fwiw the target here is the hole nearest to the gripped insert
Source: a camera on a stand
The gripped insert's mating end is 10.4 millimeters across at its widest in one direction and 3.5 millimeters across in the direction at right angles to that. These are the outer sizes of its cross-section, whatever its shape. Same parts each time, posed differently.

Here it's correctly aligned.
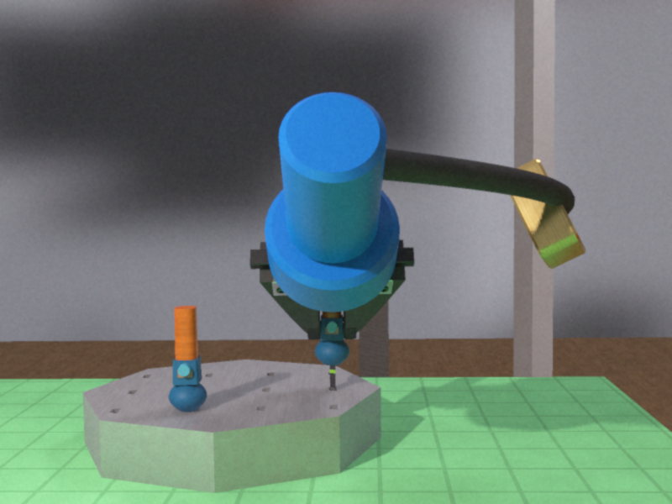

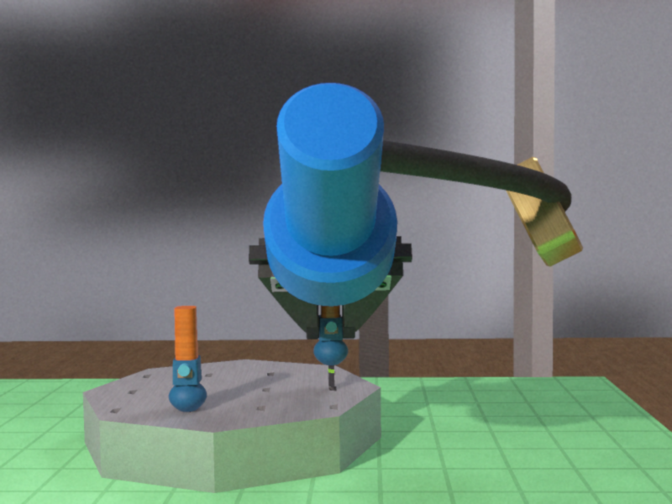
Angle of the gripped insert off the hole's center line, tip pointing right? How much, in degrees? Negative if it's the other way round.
0

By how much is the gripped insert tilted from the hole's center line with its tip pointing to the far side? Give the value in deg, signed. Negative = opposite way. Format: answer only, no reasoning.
0

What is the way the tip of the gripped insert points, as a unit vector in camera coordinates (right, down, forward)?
[0.01, 1.00, 0.08]

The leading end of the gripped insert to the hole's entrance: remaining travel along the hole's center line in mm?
2 mm
